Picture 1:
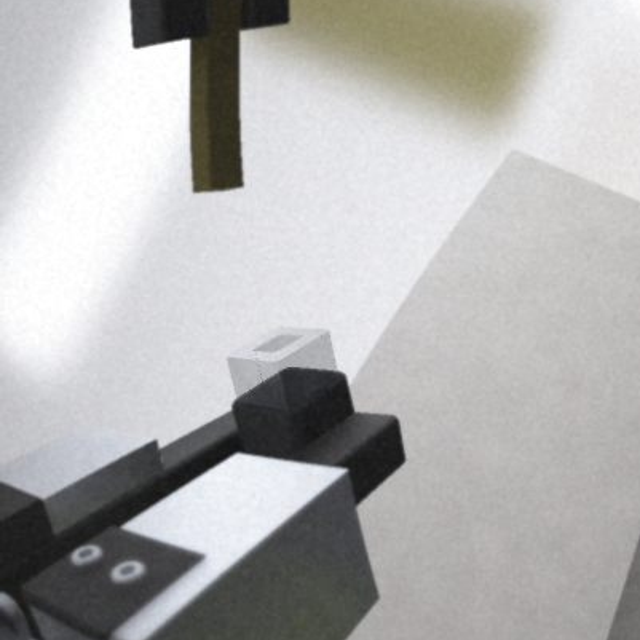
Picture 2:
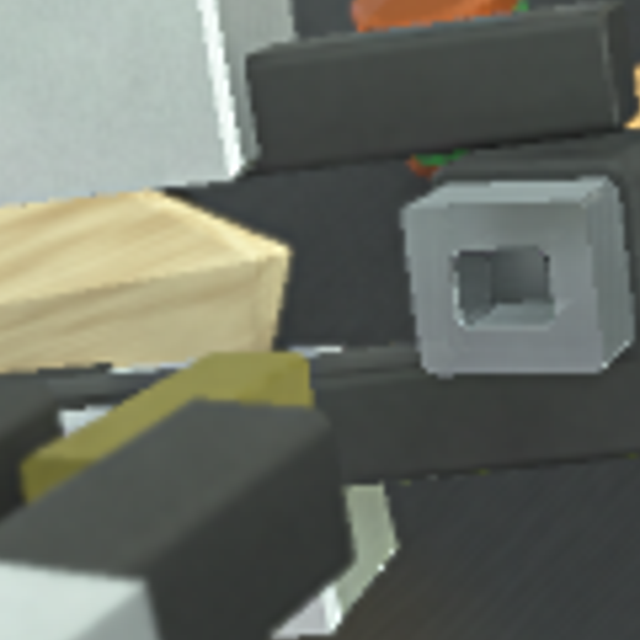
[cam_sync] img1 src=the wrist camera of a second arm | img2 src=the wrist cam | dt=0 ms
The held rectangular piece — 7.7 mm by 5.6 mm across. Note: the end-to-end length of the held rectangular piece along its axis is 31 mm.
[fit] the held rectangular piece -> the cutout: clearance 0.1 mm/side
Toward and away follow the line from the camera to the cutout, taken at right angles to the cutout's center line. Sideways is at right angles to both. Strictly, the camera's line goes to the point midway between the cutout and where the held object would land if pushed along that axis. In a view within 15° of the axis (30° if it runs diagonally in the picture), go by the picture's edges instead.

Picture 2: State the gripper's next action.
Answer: Tilt the held rectangular piece's tail end 8° to the left and 5° toward the bottom of the picture, pivoting on its tip. Move the held rectangular piece 8.1 mm to the right and 0.6 mm toward the top of the picture. Then push it straight in.
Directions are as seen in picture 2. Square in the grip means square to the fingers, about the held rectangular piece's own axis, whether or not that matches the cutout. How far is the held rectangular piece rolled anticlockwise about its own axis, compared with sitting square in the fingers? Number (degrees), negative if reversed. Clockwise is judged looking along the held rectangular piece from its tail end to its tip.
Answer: 1
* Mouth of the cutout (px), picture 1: [277, 342]
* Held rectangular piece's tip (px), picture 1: [218, 190]
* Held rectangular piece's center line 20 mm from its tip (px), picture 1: [214, 64]
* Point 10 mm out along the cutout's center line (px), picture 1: [266, 287]
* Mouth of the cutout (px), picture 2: [502, 289]
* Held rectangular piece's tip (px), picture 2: [258, 392]
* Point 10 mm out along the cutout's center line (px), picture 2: [456, 321]
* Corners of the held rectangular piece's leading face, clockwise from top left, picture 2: [203, 352], [306, 351], [315, 433], [212, 433]
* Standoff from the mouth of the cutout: 28.0 mm
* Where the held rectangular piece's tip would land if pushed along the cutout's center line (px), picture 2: [409, 293]
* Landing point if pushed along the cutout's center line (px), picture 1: [249, 359]
